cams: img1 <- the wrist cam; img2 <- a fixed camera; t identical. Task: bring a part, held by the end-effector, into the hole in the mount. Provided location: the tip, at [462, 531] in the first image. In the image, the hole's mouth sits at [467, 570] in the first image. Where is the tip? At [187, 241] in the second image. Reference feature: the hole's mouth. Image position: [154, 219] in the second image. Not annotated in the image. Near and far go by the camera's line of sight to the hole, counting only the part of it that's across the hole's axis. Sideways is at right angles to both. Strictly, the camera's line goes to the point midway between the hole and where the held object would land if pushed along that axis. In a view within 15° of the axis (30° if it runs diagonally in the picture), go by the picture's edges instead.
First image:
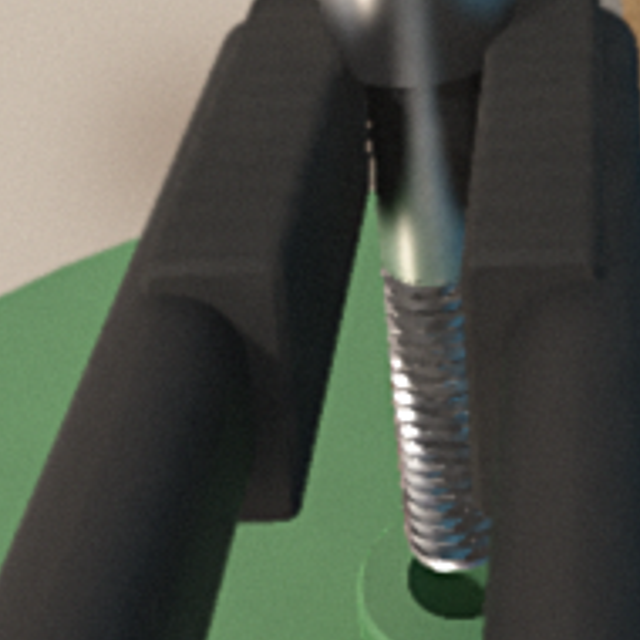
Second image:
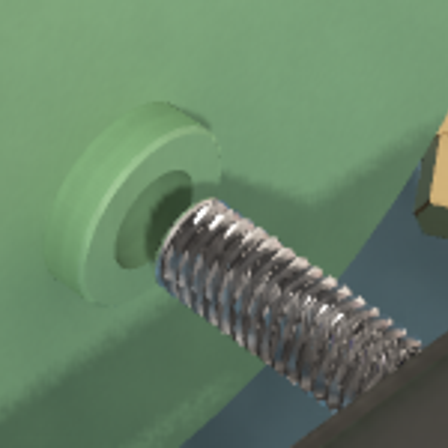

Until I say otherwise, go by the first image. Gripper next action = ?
It's lined up and straight, so guide it straight in.
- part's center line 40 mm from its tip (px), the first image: [419, 10]
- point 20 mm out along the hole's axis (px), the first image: [447, 323]
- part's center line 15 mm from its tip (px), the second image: [344, 353]
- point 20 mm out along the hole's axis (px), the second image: [363, 368]
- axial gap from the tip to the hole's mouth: 0.3 cm
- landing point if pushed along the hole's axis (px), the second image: [154, 218]
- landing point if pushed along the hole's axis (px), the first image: [465, 569]
